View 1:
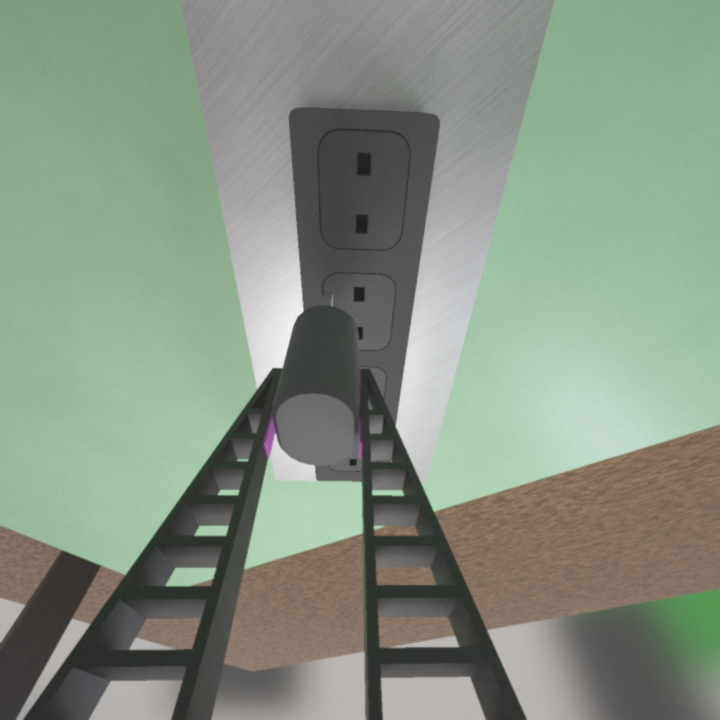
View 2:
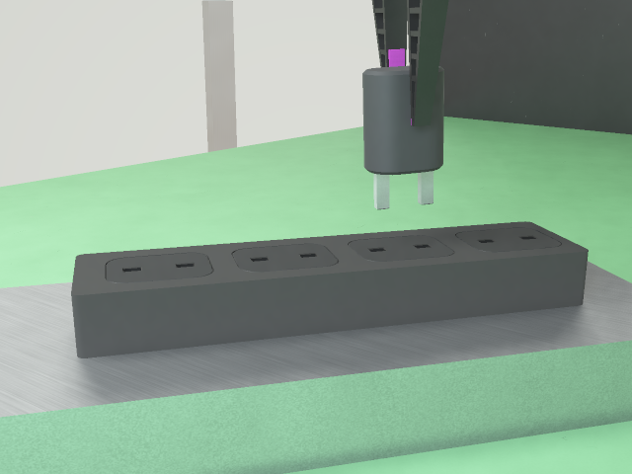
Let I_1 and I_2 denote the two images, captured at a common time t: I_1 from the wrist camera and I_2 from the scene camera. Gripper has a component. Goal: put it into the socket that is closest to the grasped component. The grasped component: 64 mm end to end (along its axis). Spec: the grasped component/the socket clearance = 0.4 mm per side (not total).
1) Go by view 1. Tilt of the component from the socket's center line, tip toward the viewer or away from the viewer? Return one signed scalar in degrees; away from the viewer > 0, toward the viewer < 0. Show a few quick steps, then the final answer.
Tip at [329, 319]
50 mm back along its center line: [320, 400]
If it were straight, that would be at [318, 396]
The difference has a component of 4.4 px away from the viewer
At about 2.19 px/mm, that's 4.4 / 2.19 = 2.0 mm
Its back end leans asin(2.0 / 50) = 2° that way, so its tip points toward the viewer
So: -2
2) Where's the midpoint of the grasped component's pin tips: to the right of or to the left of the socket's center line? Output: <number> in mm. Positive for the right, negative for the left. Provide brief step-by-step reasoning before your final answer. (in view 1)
Tip at [329, 319], socket at [358, 314]
Gap along the axis ≈ 16.0 mm
Pushed straight in, it lands at [331, 302]
Its miss has a component of 27.8 px to the left
Scale that way ≈ 2.04 px/mm
Offset = 27.8 / 2.04 = 13.6 mm
So: -13.6
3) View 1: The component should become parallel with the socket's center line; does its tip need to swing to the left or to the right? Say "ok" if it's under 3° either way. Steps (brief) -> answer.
Tip at [329, 319]
50 mm back along its center line: [320, 400]
If it were straight, that would be at [318, 396]
The difference has a component of 1.3 px to the right
At about 3.03 px/mm, that's 1.3 / 3.03 = 0.4 mm
Its back end leans asin(0.4 / 50) = 0° that way
So: ok
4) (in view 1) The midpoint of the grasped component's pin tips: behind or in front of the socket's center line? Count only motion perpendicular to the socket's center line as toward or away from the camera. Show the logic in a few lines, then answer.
View 1: tip at [329, 319], socket at [358, 314]
View 2: tip at [403, 206], socket at [400, 247]
Let g be the gap along the axis, d the offset away from view 1's camera, and s the offset to the right in view 1
s ≈ -13.6 mm
In view 1 it looks 1.9 mm out along the axis: 0.49 g + 0.87 d + 0.07 s = 1.9
In view 2 it looks 19.6 mm out along the axis: 0.96 g - 0.09 d - 0.27 s = 19.6
Solving: g = 16.1 mm, d = -5.8 mm
So: in front
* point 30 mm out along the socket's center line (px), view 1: [358, 349]
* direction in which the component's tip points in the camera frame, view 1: [-0.01, -0.64, 0.77]
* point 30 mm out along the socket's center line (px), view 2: [402, 183]
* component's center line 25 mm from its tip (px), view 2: [403, 153]
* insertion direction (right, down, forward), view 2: [0.00, 0.96, 0.28]
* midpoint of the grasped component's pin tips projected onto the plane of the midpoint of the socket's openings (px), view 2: [402, 238]
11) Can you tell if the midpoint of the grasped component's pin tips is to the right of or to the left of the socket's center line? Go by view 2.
right
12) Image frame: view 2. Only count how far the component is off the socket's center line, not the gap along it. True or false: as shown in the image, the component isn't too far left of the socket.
True
